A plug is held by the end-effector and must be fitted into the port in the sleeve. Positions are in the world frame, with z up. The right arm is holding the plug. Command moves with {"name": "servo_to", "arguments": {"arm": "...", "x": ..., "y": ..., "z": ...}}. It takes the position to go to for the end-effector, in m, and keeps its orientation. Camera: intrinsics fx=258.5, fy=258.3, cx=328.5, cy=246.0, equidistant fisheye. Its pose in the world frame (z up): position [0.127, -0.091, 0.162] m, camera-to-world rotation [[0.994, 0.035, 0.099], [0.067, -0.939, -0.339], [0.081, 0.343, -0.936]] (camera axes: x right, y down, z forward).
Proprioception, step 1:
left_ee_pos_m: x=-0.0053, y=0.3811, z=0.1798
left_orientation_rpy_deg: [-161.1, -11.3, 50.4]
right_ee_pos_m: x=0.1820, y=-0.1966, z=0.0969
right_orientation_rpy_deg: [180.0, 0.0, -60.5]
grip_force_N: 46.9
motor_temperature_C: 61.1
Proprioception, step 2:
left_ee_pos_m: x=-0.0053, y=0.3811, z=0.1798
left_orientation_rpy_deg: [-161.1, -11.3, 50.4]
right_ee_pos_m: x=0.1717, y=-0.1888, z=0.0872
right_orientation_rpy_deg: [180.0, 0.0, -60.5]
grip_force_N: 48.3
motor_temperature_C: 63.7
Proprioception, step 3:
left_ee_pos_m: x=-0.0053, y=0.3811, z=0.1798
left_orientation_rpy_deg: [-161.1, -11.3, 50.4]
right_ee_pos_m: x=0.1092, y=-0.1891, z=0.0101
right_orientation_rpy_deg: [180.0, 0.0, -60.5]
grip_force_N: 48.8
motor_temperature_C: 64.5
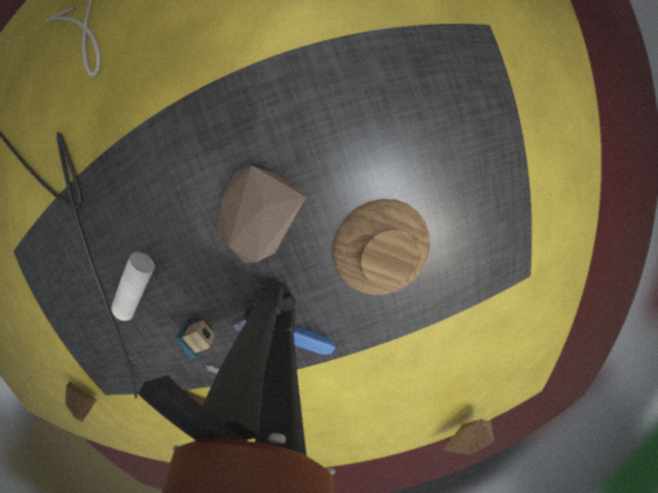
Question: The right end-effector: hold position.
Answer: {"name": "servo_to", "arguments": {"arm": "right", "x": 0.1092, "y": -0.1891, "z": 0.0101}}
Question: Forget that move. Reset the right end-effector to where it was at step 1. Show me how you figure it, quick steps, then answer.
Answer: Now at x=0.1092, y=-0.1891, z=0.0101
Move by x=0.0728, y=-0.0075, z=0.0868
x: 0.1092 + 0.0728 = 0.1820
y: -0.1891 - 0.0075 = -0.1966
z: 0.0101 + 0.0868 = 0.0969
Answer: {"name": "servo_to", "arguments": {"arm": "right", "x": 0.1820, "y": -0.1966, "z": 0.0969}}
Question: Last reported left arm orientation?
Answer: [-161.1, -11.3, 50.4]
